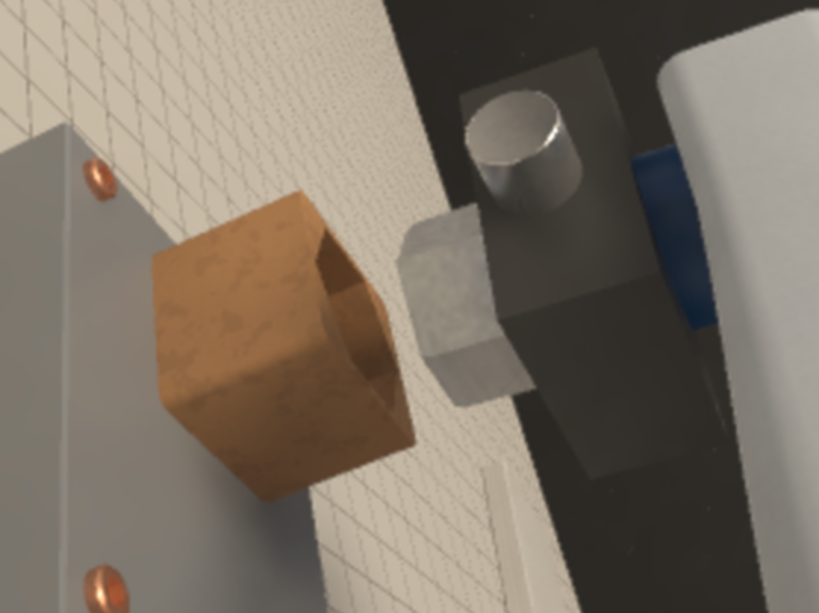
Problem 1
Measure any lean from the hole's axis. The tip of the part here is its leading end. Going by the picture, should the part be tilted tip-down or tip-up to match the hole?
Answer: tip-down
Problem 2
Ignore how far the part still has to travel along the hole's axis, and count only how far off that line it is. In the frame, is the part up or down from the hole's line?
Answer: It's down from the line in the frame.
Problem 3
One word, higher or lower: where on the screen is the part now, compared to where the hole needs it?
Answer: lower
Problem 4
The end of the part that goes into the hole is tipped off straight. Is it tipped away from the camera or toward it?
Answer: away
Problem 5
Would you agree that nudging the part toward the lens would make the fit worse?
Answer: Yes
